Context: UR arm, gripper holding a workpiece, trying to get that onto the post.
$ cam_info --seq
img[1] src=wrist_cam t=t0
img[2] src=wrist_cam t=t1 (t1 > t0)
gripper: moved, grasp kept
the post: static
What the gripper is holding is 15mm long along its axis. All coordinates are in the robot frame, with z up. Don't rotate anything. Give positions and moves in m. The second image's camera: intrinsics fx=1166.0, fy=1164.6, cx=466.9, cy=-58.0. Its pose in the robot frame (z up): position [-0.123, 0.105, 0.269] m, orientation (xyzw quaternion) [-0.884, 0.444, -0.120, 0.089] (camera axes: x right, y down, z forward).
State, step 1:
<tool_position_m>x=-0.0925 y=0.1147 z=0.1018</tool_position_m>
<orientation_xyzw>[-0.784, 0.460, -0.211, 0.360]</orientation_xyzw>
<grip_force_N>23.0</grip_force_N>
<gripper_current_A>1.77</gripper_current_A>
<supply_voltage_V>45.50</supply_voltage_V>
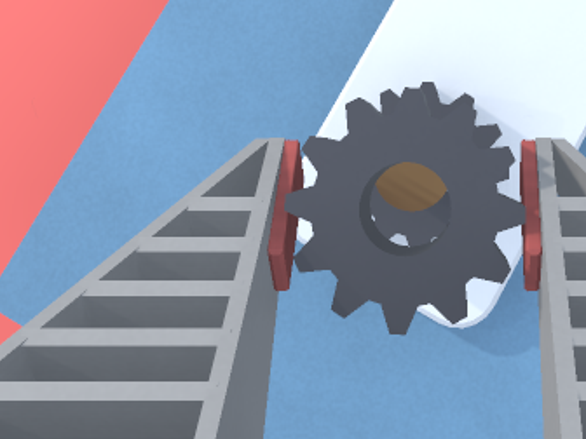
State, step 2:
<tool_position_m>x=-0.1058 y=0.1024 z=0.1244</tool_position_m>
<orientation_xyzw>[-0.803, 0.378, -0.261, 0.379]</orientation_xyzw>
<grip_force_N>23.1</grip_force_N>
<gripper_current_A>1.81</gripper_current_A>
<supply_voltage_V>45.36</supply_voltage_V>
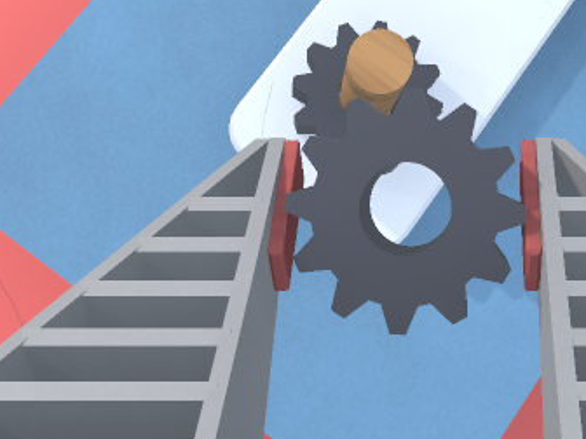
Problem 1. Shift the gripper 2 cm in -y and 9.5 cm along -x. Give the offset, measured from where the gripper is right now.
x=-0.0950 y=-0.0200 z=0.0000
